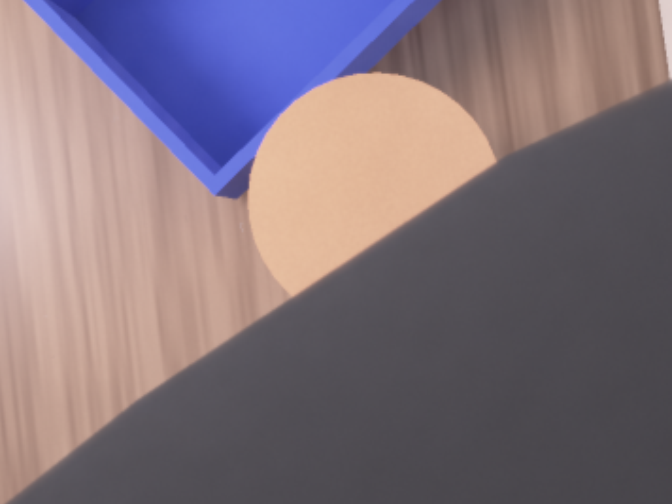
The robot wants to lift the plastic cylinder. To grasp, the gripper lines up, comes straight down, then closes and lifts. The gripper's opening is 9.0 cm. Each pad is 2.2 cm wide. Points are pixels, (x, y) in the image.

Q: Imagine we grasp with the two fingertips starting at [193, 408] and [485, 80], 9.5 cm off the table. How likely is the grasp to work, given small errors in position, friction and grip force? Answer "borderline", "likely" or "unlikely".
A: likely
